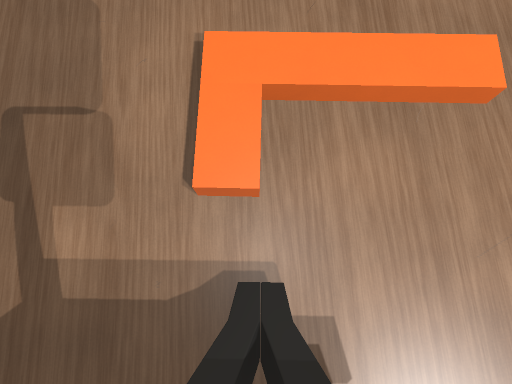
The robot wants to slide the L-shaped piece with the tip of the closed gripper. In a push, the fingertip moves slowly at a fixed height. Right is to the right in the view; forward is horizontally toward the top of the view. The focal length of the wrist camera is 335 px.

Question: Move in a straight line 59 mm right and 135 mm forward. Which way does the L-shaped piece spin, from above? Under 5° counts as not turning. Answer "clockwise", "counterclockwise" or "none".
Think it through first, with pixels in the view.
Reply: The push goes from (260, 302) to (379, 13).
In the view, it goes mostly up.
The center of mass is at (317, 85).
The push's line passes right of the center of mass.
Pushing up, right of the center of mass, turns it counterclockwise.
Answer: counterclockwise

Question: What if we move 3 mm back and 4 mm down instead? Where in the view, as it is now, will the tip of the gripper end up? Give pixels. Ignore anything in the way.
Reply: (260, 308)

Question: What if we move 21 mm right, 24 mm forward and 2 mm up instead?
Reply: (313, 240)

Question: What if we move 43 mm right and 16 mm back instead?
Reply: (376, 346)

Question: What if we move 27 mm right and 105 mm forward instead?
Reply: (317, 67)

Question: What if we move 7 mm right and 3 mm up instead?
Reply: (279, 302)

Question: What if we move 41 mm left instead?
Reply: (155, 302)
